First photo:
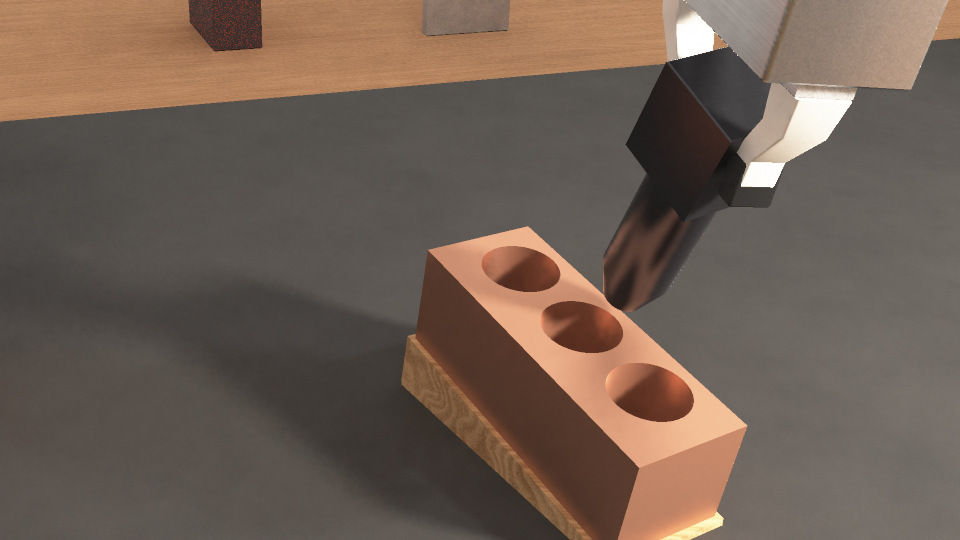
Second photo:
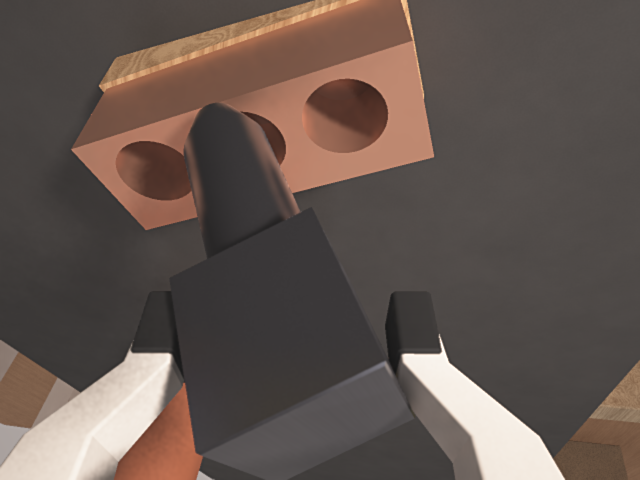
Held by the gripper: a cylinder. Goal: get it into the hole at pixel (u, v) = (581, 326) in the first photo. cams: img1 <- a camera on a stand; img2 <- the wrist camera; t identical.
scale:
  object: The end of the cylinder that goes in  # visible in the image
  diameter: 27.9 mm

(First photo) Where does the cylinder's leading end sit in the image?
(623, 293)

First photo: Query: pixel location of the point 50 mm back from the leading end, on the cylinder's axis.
(669, 213)

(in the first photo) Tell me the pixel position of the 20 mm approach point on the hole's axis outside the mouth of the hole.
(591, 284)

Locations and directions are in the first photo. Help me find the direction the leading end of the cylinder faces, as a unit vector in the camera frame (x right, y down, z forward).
[-0.23, 0.58, 0.78]

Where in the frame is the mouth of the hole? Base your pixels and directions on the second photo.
(245, 147)

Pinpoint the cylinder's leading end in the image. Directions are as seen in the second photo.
(217, 124)

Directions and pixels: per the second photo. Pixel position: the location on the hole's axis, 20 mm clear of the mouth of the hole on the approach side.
(239, 180)

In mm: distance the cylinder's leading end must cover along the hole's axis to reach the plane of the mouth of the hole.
10.0 mm

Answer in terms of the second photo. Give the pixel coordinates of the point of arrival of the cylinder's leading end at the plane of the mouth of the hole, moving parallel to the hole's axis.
(221, 108)

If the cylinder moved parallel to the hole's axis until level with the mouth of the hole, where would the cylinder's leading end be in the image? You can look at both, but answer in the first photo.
(618, 314)

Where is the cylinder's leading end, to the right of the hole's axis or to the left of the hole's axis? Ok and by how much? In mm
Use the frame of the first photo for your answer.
Right, 12.6 mm

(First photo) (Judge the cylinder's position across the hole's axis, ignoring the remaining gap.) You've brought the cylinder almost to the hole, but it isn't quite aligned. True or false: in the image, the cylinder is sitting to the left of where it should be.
False

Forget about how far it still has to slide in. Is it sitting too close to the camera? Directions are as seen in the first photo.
No

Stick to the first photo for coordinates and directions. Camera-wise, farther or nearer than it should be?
Farther

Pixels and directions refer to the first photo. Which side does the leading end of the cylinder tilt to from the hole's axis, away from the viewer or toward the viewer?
Away

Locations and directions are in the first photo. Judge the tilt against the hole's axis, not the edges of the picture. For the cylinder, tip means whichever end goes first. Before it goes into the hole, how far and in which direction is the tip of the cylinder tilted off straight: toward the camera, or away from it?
16° away from the camera

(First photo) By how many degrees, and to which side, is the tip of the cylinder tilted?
9° to the left
